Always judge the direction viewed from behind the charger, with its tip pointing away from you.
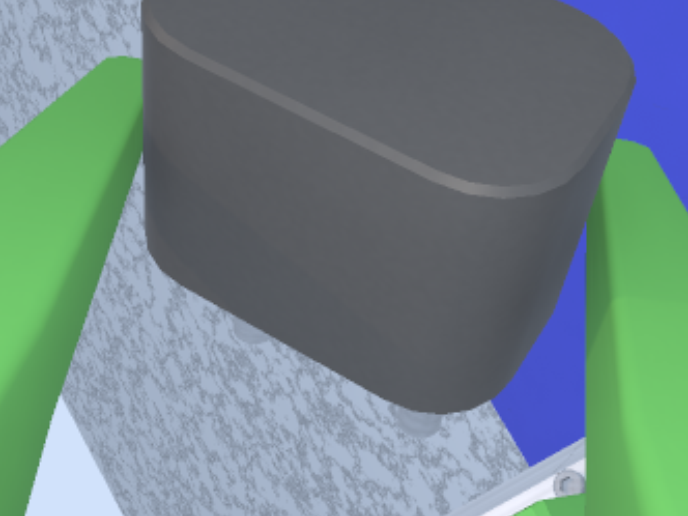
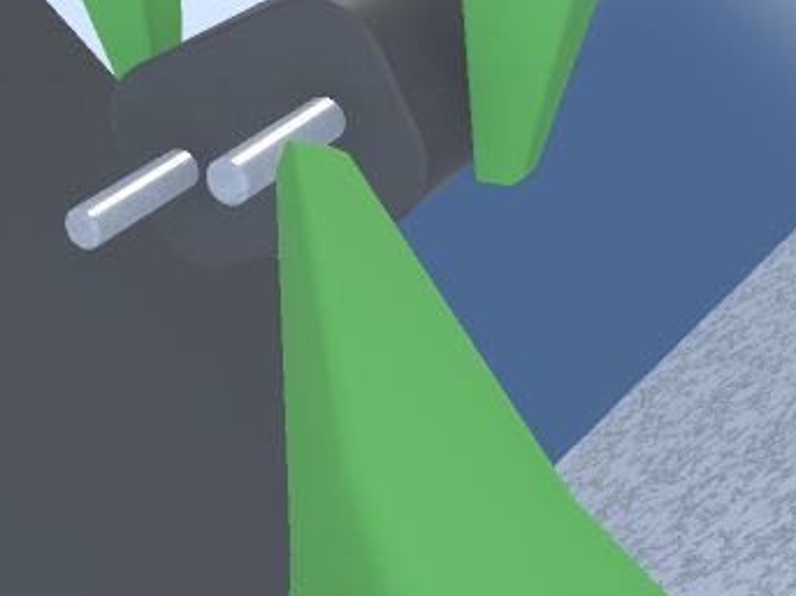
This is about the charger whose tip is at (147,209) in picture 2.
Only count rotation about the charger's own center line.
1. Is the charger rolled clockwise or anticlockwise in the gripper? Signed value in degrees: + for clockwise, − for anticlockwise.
24
